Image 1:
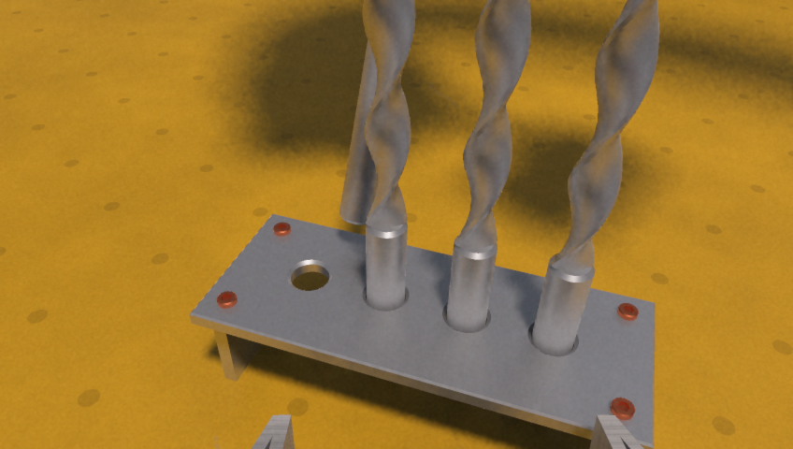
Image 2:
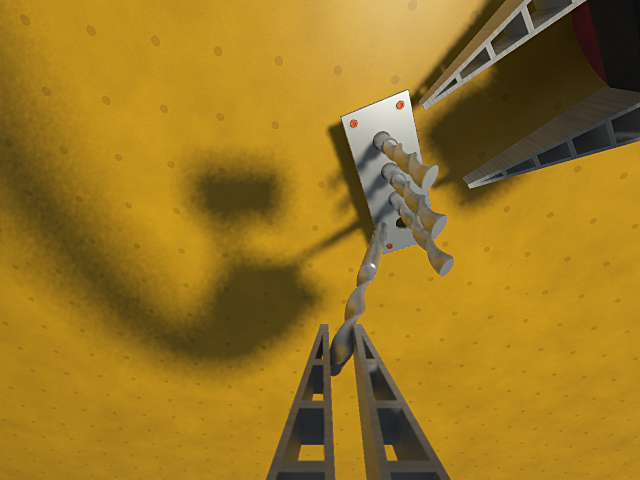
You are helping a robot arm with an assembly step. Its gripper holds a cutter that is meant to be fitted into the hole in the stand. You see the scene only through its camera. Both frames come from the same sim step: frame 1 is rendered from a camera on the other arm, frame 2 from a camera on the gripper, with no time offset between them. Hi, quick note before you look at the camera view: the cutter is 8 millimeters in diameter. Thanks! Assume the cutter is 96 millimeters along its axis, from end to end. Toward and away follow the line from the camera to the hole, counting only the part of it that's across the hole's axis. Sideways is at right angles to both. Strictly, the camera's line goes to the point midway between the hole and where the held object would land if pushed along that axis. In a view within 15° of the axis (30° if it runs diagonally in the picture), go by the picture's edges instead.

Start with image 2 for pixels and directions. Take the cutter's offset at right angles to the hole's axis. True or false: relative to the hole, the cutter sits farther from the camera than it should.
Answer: False

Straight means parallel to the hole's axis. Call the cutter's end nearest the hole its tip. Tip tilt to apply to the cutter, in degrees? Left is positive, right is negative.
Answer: +19°

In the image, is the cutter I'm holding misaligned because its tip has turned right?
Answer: Yes

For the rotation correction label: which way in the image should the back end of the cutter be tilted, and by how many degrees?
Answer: Right, 19°

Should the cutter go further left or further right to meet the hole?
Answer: right
